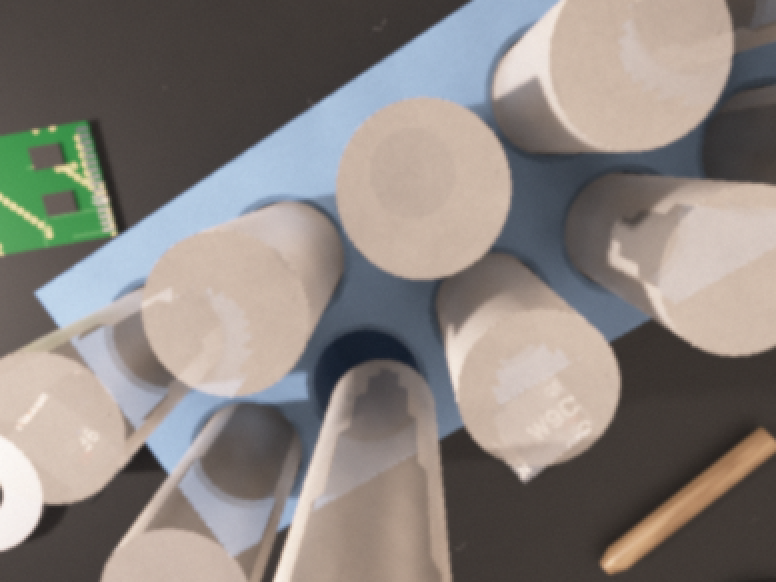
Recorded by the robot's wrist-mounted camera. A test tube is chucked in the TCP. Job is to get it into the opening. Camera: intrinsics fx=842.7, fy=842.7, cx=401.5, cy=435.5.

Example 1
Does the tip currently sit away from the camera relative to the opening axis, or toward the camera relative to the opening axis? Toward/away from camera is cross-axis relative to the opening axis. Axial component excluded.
Away
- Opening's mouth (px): (366, 384)
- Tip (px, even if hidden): (383, 409)
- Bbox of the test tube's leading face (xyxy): [336, 364, 429, 453]
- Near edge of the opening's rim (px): (372, 331)
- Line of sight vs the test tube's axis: 17°
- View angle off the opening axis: 15°
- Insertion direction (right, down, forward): [0.00, -0.32, 0.95]
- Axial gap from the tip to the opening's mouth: 2.3 mm
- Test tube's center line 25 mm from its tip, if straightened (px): (380, 441)
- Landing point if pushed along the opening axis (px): (383, 406)
